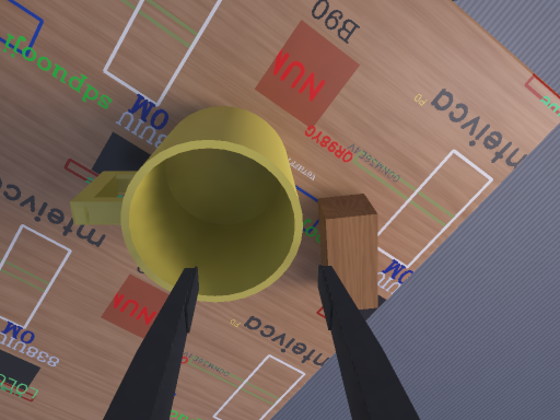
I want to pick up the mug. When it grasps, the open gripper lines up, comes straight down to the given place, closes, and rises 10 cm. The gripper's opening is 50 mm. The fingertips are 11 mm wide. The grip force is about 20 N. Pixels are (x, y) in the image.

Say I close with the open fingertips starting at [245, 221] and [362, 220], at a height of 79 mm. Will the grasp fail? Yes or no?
Yes
